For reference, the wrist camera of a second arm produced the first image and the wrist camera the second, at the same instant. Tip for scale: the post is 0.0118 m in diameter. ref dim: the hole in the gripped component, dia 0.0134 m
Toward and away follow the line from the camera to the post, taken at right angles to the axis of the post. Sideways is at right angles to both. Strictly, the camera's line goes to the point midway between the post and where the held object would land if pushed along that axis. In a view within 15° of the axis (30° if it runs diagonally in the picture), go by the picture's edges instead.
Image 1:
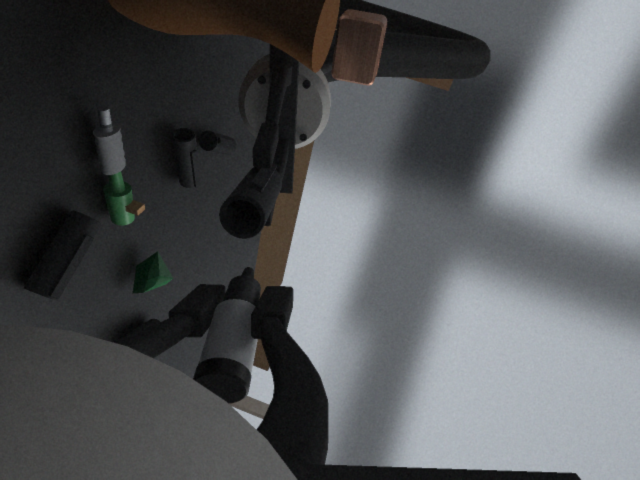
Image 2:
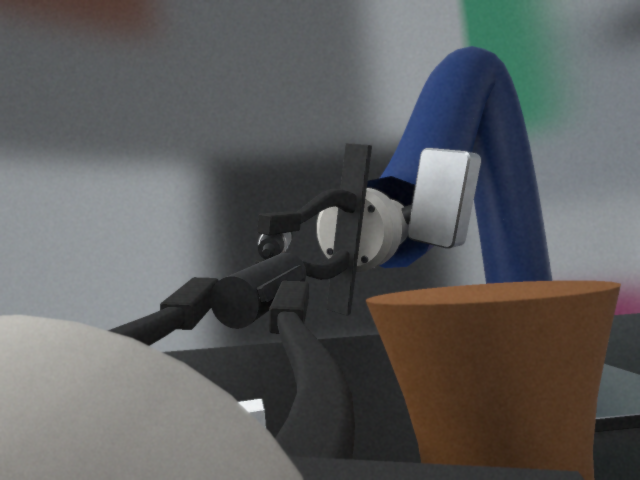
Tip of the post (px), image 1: [248, 270]
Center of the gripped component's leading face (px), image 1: [242, 217]
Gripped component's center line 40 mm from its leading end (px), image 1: [261, 186]
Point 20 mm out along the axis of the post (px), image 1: [257, 236]
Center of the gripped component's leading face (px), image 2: [287, 272]
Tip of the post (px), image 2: [266, 252]
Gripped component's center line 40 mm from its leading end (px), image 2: [244, 297]
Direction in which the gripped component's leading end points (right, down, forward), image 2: [0.28, -0.13, 0.95]
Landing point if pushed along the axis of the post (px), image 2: [291, 263]
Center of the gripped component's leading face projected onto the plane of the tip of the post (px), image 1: [234, 244]
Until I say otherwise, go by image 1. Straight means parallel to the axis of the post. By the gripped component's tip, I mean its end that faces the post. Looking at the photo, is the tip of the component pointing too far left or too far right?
It's pointing too far left.
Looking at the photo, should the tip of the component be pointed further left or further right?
It should be pointed further right.
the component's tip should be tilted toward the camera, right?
no
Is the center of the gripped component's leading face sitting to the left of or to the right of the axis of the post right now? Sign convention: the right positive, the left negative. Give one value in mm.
-7.2
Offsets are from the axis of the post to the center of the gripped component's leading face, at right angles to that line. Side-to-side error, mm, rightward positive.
-7.2 mm
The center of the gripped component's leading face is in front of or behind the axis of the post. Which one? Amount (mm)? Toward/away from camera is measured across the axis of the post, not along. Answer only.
In front, 10.2 mm
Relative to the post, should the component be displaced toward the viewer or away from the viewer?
Away from the viewer
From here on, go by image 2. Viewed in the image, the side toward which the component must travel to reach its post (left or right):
Left
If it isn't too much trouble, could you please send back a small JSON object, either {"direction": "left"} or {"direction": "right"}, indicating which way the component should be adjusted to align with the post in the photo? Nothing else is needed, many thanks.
{"direction": "left"}
